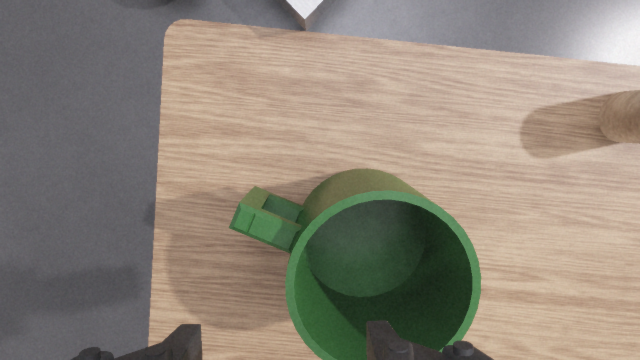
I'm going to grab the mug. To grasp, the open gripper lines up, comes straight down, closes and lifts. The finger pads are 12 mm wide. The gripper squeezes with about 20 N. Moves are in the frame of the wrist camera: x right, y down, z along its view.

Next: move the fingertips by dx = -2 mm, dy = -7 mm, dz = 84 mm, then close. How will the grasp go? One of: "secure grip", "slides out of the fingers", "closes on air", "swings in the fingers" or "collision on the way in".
secure grip
